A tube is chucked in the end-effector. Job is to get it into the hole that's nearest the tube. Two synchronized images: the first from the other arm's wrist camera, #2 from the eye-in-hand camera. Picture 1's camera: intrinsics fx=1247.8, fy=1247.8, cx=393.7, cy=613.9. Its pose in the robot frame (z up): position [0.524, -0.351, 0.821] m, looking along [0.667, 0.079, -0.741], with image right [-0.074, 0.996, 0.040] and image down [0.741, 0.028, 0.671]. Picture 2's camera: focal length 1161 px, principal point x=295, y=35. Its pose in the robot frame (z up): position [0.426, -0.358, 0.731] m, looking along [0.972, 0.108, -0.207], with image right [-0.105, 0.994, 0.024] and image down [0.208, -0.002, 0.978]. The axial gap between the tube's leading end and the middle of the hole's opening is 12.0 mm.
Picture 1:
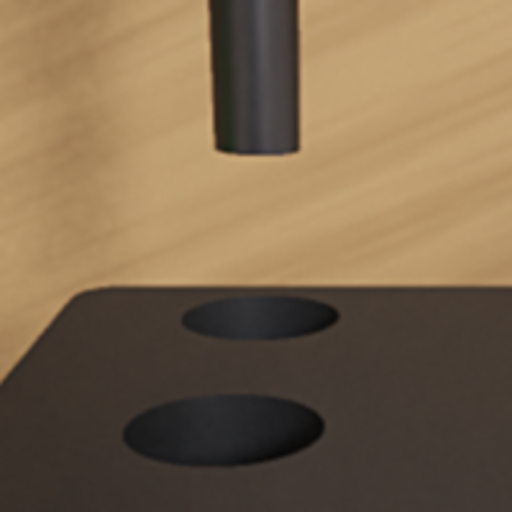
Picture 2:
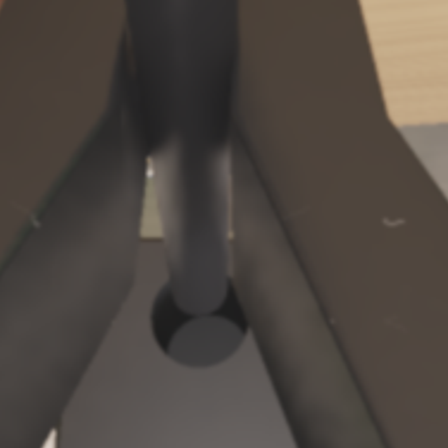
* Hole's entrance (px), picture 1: x=260, y=316
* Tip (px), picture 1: x=257, y=148
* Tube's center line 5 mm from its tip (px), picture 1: x=255, y=73
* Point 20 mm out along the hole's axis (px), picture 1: x=245, y=26
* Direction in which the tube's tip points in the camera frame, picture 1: [-0.03, 0.87, 0.49]
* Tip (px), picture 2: x=199, y=287
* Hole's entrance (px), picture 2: x=200, y=316
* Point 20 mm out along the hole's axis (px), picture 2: x=192, y=279
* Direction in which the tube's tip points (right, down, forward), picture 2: [-0.06, 0.41, 0.91]
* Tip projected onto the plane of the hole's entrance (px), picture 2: x=203, y=309
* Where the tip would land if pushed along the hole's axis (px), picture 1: x=266, y=313
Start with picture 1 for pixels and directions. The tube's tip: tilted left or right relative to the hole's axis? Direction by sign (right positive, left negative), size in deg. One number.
-2
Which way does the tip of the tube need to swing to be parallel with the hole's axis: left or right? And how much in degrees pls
Right, 2 degrees
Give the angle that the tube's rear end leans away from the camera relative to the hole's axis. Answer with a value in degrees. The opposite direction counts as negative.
0
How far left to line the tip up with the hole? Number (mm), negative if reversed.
0.4
